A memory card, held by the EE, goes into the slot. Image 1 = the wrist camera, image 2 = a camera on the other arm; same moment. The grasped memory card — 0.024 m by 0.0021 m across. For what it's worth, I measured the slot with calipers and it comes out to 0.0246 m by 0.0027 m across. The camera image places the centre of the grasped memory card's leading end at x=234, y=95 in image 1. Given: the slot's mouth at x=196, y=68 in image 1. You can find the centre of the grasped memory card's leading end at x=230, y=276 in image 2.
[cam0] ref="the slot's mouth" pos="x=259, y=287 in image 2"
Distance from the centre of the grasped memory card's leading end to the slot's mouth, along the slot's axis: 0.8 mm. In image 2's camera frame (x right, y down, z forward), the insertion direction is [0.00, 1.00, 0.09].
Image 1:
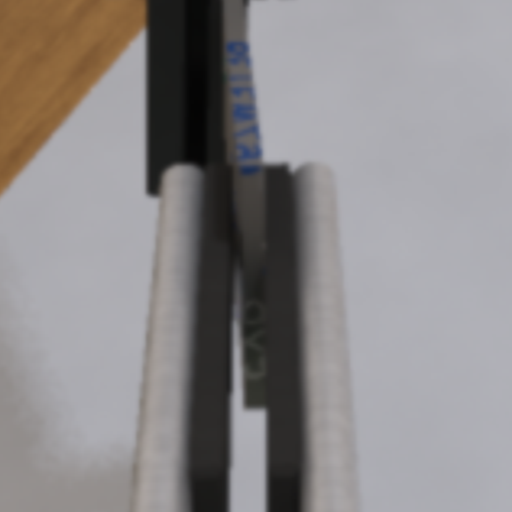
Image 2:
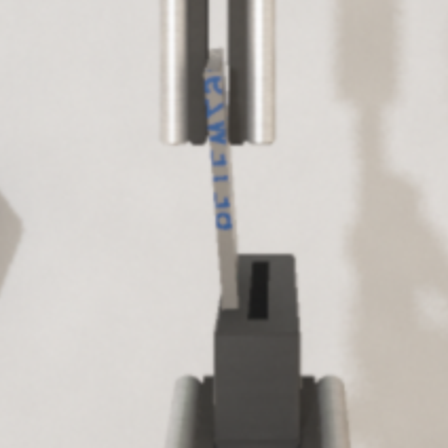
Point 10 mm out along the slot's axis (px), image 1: x=192, y=122
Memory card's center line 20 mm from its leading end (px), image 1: x=245, y=206
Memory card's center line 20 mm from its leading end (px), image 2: x=220, y=141
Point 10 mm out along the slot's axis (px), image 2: x=259, y=218
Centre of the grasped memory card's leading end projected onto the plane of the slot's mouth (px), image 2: x=230, y=281
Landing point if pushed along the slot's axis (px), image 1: x=234, y=91
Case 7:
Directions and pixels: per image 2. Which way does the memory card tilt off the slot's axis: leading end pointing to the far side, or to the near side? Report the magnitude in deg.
3° to the far side
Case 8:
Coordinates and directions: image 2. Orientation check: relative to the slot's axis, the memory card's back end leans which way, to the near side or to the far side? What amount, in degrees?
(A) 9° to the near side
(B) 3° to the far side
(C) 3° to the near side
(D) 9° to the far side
C
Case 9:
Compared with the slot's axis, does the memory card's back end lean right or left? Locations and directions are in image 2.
Left
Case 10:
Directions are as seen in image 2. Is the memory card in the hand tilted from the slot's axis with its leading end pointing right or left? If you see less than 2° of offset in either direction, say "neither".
Right
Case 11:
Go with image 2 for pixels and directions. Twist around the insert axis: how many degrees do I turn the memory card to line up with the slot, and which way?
2°, clockwise
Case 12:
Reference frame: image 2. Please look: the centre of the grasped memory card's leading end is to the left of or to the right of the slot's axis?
Left
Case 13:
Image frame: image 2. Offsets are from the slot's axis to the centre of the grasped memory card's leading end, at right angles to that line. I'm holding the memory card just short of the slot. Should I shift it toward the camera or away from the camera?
I should shift it toward the camera.
